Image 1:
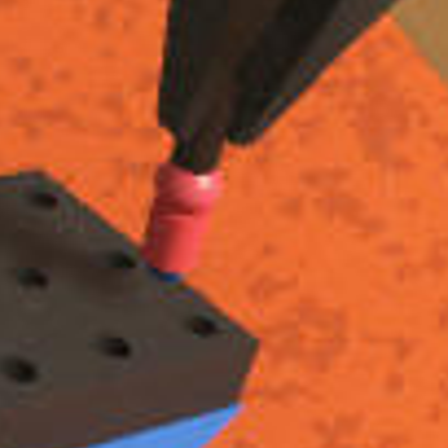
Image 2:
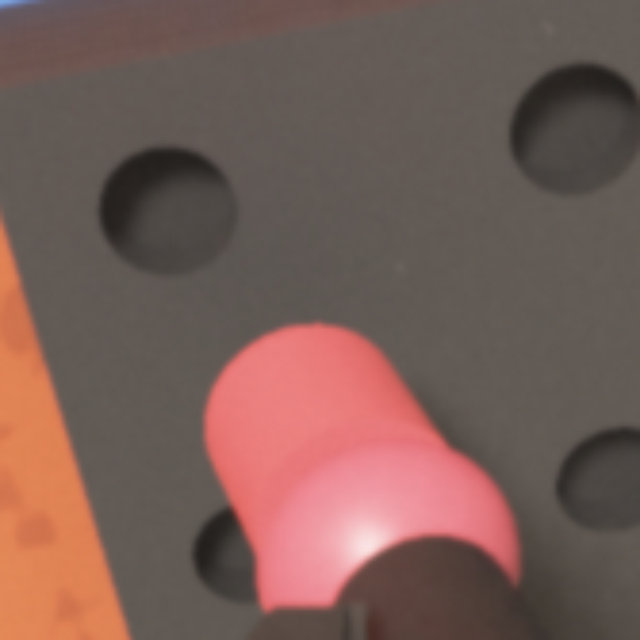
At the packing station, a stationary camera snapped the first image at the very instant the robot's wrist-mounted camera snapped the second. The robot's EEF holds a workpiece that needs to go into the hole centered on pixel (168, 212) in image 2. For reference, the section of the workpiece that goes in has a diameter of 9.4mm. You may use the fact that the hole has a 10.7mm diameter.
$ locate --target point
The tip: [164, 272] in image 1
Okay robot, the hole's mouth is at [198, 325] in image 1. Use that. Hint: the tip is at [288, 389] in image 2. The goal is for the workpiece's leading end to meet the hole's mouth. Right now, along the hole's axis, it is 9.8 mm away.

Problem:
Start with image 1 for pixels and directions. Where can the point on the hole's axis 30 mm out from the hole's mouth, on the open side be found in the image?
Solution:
[237, 226]
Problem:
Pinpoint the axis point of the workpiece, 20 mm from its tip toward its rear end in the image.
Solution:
[181, 209]
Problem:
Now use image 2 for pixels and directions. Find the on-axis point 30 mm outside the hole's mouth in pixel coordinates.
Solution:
[181, 395]
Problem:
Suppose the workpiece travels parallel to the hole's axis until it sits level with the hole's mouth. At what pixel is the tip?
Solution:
[278, 332]
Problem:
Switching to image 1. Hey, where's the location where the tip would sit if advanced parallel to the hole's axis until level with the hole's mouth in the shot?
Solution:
[151, 304]
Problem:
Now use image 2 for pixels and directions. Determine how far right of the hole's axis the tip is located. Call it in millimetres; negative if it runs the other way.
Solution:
7.5
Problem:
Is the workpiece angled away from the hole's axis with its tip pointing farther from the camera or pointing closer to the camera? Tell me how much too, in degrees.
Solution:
2° farther
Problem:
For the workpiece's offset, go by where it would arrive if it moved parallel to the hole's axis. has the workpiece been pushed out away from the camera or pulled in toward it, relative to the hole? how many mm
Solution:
pushed out away from the camera, 11.2 mm
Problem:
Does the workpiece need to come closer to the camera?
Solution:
Yes.
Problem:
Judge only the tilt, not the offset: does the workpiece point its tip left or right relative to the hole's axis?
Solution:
Left
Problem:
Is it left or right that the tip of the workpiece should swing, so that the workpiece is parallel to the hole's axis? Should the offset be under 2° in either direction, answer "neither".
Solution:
Right
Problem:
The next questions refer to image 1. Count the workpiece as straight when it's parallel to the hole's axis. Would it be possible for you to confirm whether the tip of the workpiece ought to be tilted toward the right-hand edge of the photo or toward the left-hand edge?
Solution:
It ought to be tilted toward the left-hand edge.
